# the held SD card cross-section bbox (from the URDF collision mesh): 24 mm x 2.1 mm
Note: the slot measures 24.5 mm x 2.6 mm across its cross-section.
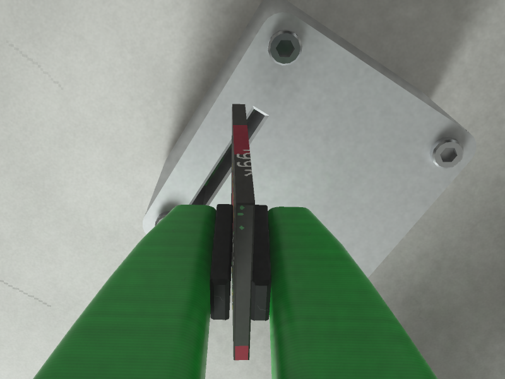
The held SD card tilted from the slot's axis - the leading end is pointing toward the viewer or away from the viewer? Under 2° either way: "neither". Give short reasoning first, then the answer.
If it were straight, the held SD card would be seen about 23° from end-on
It's seen about 27° from end-on
Its back end leans 27 - 23 = 4° away from the viewer, so its leading end points toward the viewer
So: toward
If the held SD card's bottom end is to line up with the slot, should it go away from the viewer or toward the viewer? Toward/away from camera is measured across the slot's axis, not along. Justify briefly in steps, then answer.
Leading end at [237, 169], slot at [226, 162]
Gap along the axis ≈ 14.0 mm
Pushed straight in, it lands at [238, 141]
Its miss has a component of 21.8 px toward the viewer
Scale that way ≈ 4.69 px/mm
Offset = 21.8 / 4.69 = 4.6 mm
So: away
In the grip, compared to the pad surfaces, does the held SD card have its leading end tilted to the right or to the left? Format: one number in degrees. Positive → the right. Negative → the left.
-2
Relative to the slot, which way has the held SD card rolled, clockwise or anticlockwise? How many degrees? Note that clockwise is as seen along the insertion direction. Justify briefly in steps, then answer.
Across its leading end, its midline runs from [231, 169] to [243, 169]
Matched to the slot, that would run from [232, 166] to [242, 172]
So it's rolled about 31° anticlockwise
So: 31° anticlockwise
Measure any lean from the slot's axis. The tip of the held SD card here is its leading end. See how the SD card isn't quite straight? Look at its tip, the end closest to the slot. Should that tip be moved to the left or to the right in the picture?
Right
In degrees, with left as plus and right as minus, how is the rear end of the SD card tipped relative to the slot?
-3°
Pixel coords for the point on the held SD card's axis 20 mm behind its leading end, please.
[240, 233]
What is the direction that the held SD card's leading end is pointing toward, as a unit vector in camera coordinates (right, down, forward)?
[-0.03, -0.48, 0.87]
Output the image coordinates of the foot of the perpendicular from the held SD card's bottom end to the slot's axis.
[223, 192]
